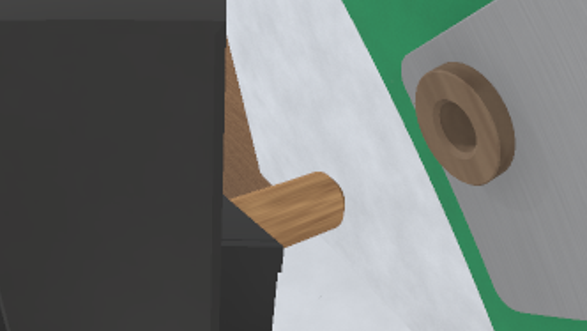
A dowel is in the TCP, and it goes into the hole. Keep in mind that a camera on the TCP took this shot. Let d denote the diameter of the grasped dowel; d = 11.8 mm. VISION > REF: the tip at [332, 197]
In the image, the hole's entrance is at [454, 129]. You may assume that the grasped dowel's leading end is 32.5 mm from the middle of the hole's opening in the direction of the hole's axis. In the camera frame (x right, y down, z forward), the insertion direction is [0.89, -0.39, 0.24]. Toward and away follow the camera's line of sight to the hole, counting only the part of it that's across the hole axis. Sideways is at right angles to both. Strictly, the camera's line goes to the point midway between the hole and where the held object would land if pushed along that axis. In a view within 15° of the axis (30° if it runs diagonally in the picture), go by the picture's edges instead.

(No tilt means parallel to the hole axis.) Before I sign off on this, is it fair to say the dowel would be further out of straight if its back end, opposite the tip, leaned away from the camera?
No
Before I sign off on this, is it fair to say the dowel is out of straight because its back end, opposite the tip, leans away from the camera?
No
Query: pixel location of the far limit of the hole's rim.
[441, 137]
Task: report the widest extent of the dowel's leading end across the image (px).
39
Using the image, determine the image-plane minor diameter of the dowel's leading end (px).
23
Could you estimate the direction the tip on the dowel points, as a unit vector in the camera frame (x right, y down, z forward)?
[0.87, -0.19, 0.45]
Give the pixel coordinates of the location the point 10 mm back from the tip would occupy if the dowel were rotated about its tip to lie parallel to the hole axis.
[288, 220]
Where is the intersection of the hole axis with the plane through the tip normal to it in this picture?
[332, 197]
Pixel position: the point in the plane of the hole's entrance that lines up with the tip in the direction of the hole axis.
[454, 129]
